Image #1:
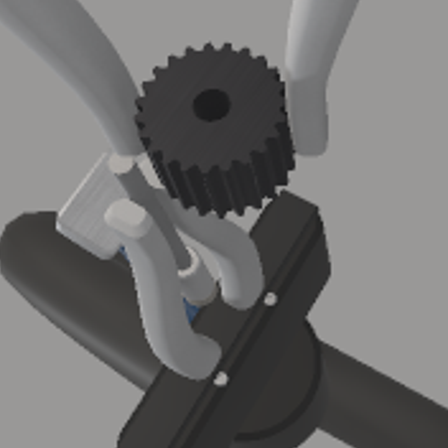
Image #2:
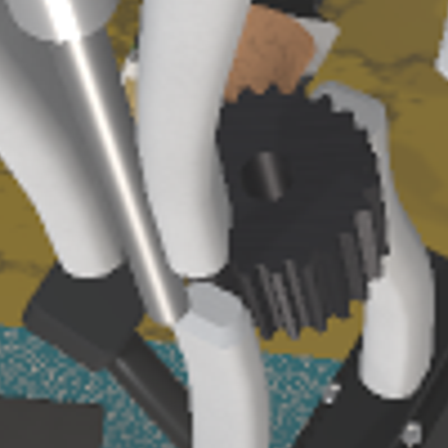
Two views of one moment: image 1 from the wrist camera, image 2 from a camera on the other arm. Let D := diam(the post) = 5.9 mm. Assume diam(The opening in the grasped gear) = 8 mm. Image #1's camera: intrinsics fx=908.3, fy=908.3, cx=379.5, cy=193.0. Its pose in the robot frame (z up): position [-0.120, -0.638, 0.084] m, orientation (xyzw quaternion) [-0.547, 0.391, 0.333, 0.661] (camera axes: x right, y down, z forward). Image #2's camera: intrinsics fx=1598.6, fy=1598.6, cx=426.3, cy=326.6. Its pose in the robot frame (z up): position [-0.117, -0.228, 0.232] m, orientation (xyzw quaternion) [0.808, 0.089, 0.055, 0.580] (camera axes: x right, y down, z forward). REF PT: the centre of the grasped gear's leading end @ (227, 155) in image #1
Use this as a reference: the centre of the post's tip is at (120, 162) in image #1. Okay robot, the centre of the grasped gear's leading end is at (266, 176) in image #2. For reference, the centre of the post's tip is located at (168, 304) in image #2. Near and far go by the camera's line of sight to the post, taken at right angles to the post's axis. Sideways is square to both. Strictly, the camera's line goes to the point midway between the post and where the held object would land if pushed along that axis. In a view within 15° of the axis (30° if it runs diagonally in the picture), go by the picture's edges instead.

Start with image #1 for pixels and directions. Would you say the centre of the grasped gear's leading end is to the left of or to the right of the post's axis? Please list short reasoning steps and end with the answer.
Leading end at (227, 155), post at (120, 162)
Gap along the axis ≈ 2.7 mm
Pushed straight on, it lands at (228, 160)
Its miss has a component of 97.6 px to the right
Scale that way ≈ 4.43 px/mm
Offset = 97.6 / 4.43 = 22.0 mm
Answer: Right
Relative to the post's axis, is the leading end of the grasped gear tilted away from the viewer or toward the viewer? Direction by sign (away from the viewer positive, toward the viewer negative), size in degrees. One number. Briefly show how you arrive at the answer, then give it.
Leading end at (227, 155)
20 mm back along its center line: (212, 107)
If it were straight, that would be at (211, 112)
The difference has a component of 3.7 px away from the viewer
At about 4.21 px/mm, that's 3.7 / 4.21 = 0.9 mm
Its back end leans asin(0.9 / 20) = 3° that way, so its leading end points toward the viewer
Answer: -3
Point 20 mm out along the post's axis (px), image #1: (95, 120)
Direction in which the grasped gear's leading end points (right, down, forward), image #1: [0.00, 0.45, 0.89]
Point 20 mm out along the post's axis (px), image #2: (188, 364)
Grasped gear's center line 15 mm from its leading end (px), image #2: (280, 228)
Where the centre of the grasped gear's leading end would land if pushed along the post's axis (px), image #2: (265, 166)
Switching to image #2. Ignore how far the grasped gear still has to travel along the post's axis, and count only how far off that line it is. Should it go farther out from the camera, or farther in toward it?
Farther in toward the camera, 17.6 mm.
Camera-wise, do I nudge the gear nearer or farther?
nearer
